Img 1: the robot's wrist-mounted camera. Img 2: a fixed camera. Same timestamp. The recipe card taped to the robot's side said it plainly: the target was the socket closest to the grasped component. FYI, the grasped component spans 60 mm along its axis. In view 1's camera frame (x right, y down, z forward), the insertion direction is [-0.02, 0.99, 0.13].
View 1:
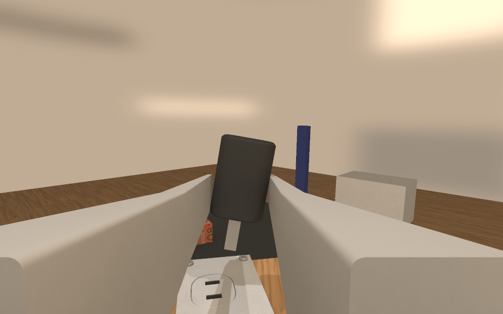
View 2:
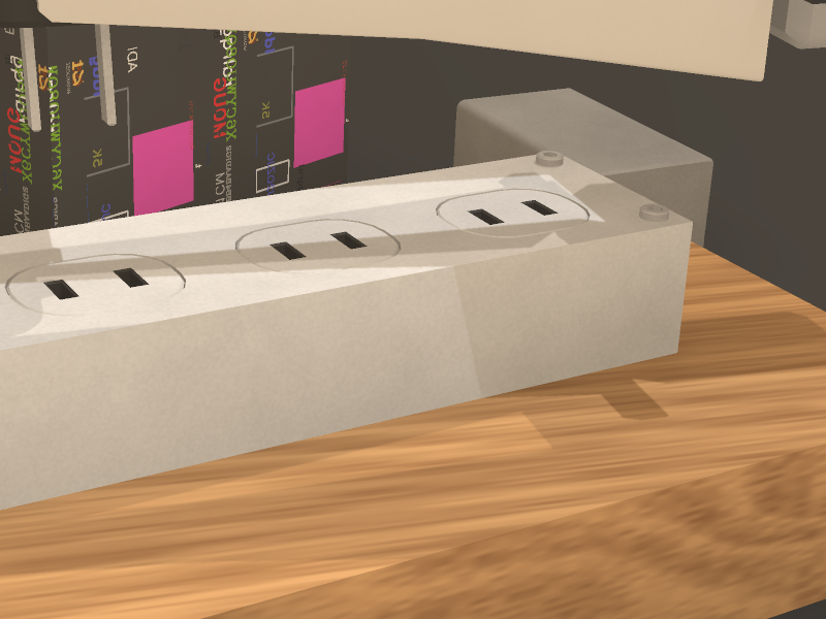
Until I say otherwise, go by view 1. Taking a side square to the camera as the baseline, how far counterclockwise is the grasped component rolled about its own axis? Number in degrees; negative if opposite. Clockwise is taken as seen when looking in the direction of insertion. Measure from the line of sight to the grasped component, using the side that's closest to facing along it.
0
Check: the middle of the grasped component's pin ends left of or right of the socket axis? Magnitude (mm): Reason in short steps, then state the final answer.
Leading end at (230, 244), socket at (213, 289)
Gap along the axis ≈ 25.5 mm
Pushed straight in, it lands at (230, 287)
Its miss has a component of 17.3 px right
Scale that way ≈ 1.79 px/mm
Offset = 17.3 / 1.79 = 9.7 mm
=> Right, 9.7 mm
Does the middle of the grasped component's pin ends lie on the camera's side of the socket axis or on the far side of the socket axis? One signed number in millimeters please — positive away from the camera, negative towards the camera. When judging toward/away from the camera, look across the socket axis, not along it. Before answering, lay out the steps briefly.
View 1: leading end at (230, 244), socket at (213, 289)
View 2: leading end at (72, 126), socket at (96, 283)
Let g be the gap along the axis, d the offset away from view 1's camera, and s the offset to the right in view 1
s ≈ 9.7 mm
In view 1 it looks 21.5 mm out along the axis: 0.83 g + 0.56 d - 0.02 s = 21.5
In view 2 it looks -3.2 mm across the axis (right is positive): -0.97 d - 0.25 s = -3.2
Solving: g = 25.6 mm, d = 0.8 mm
=> 0.8
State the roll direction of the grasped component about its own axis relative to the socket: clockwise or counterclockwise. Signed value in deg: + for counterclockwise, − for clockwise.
-12
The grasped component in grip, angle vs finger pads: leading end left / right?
Left
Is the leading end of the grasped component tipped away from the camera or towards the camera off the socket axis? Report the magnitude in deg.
0 deg
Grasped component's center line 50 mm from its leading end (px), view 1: (246, 156)
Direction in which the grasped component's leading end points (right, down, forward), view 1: [-0.17, 0.98, 0.11]
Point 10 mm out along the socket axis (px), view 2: (94, 229)
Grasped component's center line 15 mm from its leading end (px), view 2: (65, 38)
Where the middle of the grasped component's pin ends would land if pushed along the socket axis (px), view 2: (77, 263)
